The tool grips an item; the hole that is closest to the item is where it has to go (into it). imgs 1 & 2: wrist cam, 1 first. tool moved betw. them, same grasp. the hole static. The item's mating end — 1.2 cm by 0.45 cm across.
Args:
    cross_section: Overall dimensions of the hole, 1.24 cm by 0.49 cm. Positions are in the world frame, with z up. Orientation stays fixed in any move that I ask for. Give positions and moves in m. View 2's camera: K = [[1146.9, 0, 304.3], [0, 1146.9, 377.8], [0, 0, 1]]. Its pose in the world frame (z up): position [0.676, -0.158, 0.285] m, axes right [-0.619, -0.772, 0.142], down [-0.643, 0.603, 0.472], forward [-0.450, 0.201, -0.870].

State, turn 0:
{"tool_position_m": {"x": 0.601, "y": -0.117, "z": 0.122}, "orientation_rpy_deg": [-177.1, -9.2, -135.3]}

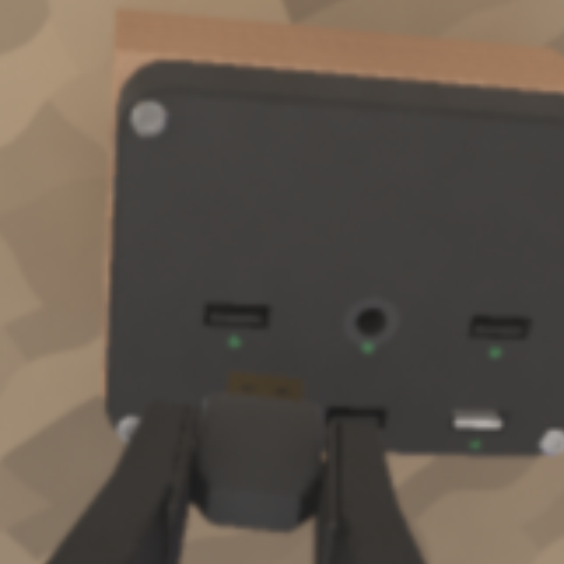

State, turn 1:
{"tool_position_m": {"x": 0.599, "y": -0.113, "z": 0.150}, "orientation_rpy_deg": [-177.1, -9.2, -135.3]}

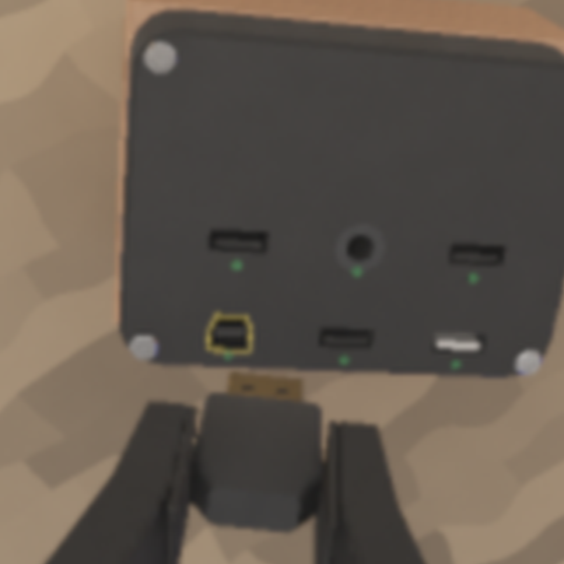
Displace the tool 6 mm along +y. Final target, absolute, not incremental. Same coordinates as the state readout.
{"x": 0.599, "y": -0.107, "z": 0.150}
